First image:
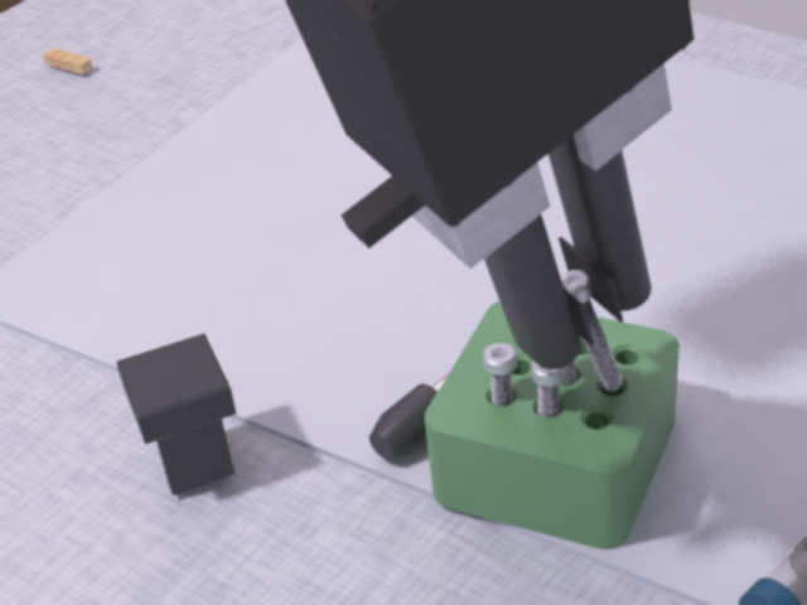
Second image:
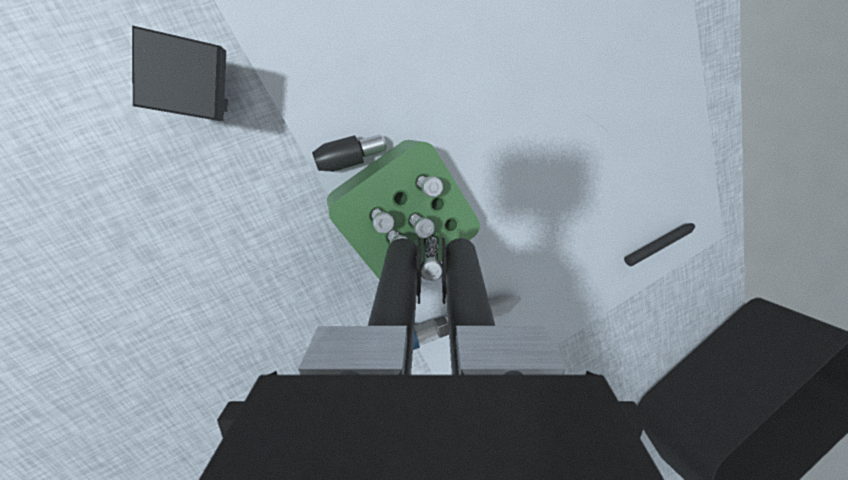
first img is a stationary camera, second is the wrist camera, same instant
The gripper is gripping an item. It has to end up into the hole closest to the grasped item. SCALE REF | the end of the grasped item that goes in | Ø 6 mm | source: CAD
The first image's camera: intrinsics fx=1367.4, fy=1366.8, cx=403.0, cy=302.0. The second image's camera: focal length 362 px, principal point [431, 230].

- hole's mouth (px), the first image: [612, 385]
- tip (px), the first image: [612, 382]
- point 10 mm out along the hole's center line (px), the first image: [612, 358]
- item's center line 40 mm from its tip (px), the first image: [575, 291]
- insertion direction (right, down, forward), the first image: [0.08, 0.78, 0.62]
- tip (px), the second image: [431, 241]
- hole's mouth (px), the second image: [430, 241]
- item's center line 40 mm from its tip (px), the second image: [431, 268]
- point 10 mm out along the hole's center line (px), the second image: [436, 247]
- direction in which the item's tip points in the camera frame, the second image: [0.00, -0.24, 0.97]
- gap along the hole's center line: 0.9 mm
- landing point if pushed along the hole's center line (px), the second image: [430, 241]
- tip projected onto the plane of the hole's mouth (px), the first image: [612, 385]
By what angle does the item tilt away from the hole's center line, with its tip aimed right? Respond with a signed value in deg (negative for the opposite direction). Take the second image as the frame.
17
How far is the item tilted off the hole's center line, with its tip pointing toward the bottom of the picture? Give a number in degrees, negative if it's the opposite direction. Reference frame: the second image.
2
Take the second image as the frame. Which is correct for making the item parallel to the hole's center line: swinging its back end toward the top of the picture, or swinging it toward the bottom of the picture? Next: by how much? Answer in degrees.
down, 2°
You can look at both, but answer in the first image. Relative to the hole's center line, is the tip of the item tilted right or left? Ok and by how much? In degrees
right, 14°
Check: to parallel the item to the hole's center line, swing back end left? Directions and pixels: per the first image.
no
